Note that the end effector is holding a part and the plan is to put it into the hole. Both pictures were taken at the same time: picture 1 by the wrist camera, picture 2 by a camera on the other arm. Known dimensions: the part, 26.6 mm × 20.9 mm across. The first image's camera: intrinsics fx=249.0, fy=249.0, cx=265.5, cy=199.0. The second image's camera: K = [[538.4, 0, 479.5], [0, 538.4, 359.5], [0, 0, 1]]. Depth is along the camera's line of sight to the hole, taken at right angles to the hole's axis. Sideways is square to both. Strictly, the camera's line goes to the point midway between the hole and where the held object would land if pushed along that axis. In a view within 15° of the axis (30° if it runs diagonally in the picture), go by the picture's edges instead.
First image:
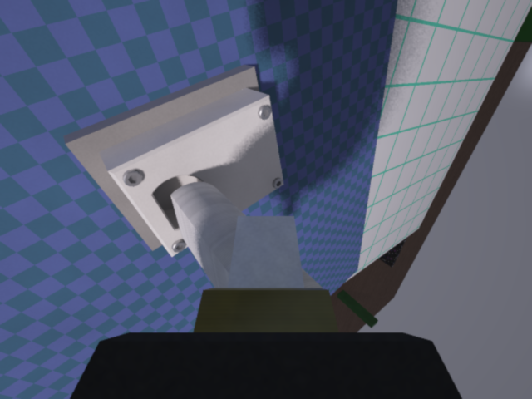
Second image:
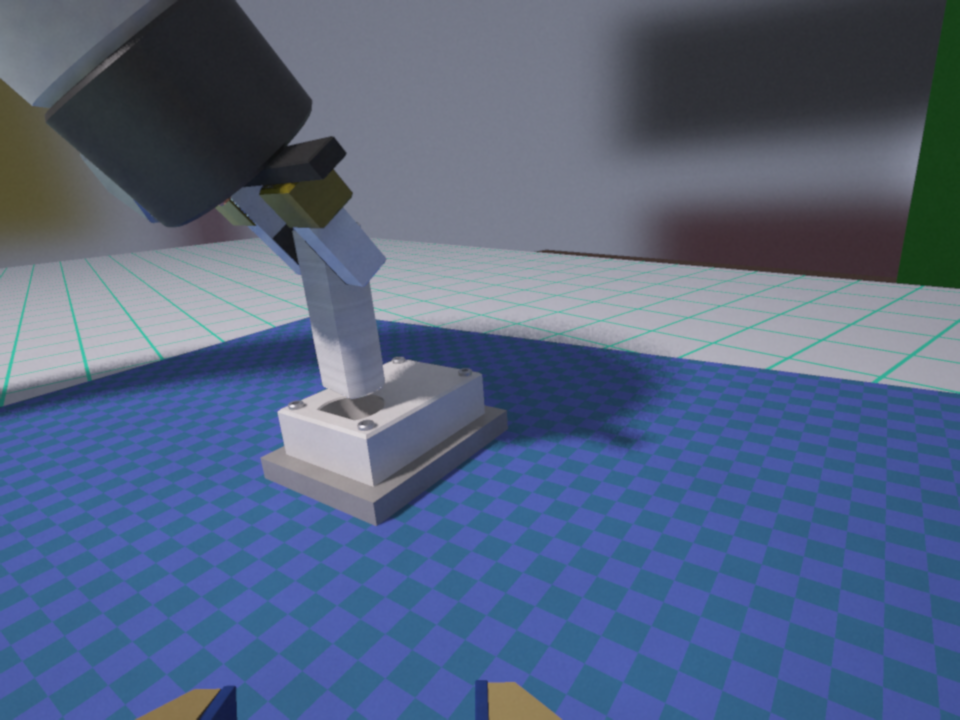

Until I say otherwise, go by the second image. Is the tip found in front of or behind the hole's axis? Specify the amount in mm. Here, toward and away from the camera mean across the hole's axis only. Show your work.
The second image: tip at (352, 387), hole at (350, 407)
The first image: tip at (193, 209), hole at (181, 203)
Let g be the gap along the axis, d the offset away from the second image's camera, and s the offset to the right in the second image
s ≈ 2.0 mm
In the second image it looks 7.6 mm out along the axis: 0.93 g + 0.37 d = 7.6
In the first image it looks 4.8 mm out along the axis: 0.6 g - 0.56 d + 0.58 s = 4.8
Solving: g = 7.5 mm, d = 1.6 mm
Final answer: behind, 1.6 mm
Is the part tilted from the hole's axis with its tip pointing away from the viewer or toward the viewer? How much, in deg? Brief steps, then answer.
Tip at (352, 387)
30 mm back along its center line: (340, 316)
If it were straight, that would be at (341, 316)
The difference has a component of 0.1 px away from the viewer
At about 0.56 px/mm, that's 0.1 / 0.56 = 0.2 mm
Its back end leans asin(0.2 / 30) = 0° that way
Final answer: 0°
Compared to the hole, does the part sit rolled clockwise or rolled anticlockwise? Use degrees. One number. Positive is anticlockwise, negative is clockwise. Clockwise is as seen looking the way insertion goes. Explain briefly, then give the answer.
Across its tip, its midline runs from (331, 395) to (372, 380)
Matched to the hole, that would run from (334, 396) to (369, 379)
So it's rolled about 12° clockwise
Final answer: -12
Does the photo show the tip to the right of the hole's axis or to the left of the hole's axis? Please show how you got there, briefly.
Tip at (352, 387), hole at (350, 407)
Gap along the axis ≈ 7.6 mm
Pushed straight in, it lands at (355, 405)
Its miss has a component of 4.9 px to the right
Scale that way ≈ 2.51 px/mm
Offset = 4.9 / 2.51 = 2.0 mm
Final answer: right
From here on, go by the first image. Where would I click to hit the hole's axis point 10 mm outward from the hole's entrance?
(190, 215)
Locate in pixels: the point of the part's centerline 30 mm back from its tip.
(227, 251)
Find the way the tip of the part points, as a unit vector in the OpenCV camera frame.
[-0.59, -0.46, 0.67]
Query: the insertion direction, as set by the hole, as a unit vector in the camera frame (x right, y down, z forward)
[-0.60, -0.46, 0.65]
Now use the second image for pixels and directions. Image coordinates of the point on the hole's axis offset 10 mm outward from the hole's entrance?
(347, 384)
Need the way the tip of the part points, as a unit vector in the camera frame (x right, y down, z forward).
[0.09, 0.94, 0.32]
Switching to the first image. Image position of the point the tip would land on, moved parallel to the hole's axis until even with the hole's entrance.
(186, 201)
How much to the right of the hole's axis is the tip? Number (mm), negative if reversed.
2.5
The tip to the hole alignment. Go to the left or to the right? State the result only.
left
